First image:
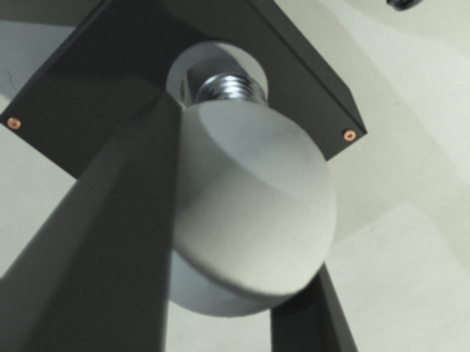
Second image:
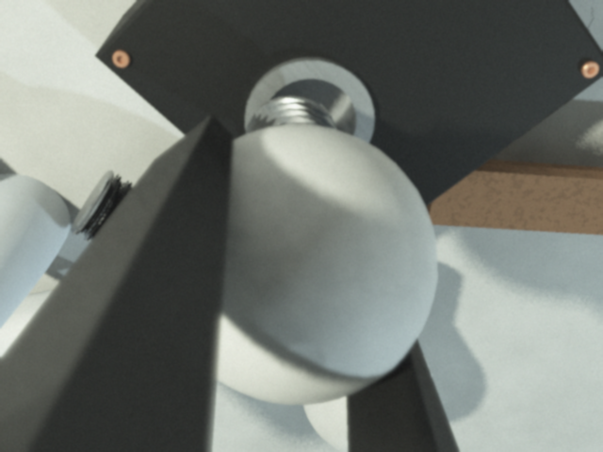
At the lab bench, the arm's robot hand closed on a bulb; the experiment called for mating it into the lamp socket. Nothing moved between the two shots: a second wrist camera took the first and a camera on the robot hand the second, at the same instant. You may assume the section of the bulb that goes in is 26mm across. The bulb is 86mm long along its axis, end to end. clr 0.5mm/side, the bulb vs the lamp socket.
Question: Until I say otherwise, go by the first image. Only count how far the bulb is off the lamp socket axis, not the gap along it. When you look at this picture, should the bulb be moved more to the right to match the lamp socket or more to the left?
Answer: left
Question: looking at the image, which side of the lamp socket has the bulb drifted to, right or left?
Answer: right
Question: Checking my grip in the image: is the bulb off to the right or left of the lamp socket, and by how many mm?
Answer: Right, 5.4 mm
